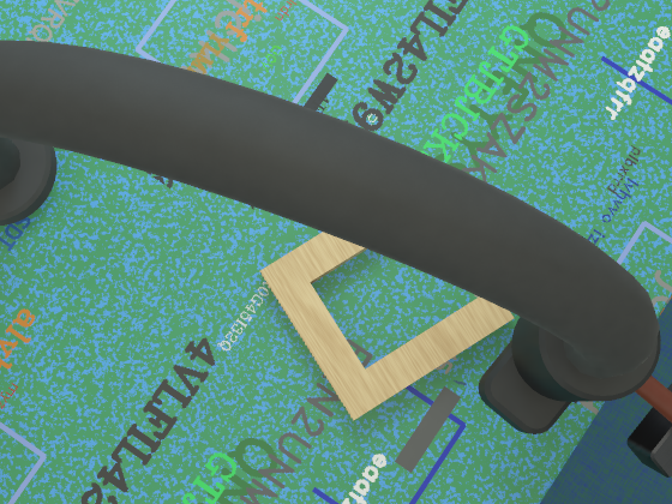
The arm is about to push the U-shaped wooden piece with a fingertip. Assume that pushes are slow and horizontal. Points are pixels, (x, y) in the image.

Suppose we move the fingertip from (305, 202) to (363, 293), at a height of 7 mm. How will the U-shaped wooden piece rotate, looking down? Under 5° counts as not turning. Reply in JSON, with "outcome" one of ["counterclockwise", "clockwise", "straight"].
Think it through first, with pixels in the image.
In the image, it goes mostly down.
The center of mass is at (372, 304).
The push's line passes through the center of mass.
Pushing down, through the center of mass, slides it with almost no turn.
Answer: {"outcome": "straight"}
